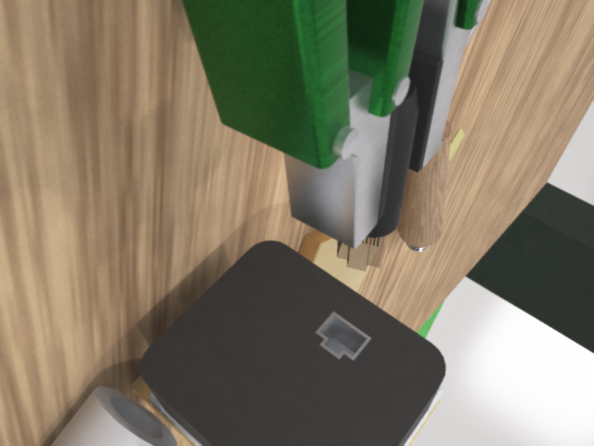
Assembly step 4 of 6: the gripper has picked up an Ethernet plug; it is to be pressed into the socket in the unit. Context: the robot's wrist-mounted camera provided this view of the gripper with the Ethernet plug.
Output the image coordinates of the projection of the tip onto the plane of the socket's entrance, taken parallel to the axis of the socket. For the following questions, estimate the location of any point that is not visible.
[356, 298]
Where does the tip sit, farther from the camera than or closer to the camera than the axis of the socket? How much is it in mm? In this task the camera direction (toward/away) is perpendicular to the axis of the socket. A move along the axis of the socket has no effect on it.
farther, 12.3 mm
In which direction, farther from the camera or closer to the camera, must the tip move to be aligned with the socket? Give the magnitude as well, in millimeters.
closer, 12.3 mm
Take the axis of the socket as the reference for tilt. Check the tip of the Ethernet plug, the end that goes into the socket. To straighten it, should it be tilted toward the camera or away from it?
Away from it
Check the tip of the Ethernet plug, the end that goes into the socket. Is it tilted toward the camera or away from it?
Toward the camera
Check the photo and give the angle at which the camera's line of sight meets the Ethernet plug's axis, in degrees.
39°
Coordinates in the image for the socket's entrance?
[343, 335]
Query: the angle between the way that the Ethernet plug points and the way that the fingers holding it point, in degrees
0°
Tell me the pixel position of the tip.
[361, 253]
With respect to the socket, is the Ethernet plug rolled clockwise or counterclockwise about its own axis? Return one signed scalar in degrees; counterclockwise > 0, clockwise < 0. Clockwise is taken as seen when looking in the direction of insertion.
21
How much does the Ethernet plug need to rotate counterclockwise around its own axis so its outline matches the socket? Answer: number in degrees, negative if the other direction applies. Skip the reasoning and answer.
-21
